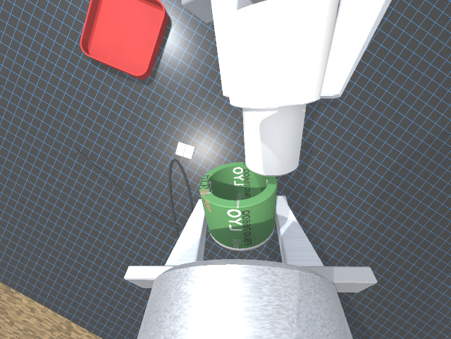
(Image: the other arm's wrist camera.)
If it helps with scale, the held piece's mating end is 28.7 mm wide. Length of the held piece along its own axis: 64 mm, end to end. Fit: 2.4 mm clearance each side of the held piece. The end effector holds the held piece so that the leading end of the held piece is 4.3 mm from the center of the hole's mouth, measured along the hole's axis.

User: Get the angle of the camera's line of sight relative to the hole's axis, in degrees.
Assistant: 56°
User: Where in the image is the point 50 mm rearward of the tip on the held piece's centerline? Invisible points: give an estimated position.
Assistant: (274,59)
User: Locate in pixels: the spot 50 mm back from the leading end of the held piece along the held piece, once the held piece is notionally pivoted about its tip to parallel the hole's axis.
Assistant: (274,59)
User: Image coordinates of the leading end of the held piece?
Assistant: (271,164)
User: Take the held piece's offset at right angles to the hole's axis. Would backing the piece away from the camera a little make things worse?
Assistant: Yes
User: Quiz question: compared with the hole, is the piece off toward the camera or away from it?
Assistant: Away from it
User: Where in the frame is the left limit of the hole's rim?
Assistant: (208,180)
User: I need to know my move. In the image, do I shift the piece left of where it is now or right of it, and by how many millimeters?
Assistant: Left of it, 19.0 mm
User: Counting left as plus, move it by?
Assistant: 19.0 mm
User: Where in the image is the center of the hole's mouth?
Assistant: (237,180)
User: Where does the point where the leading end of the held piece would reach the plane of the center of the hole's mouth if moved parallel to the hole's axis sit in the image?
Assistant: (270,170)
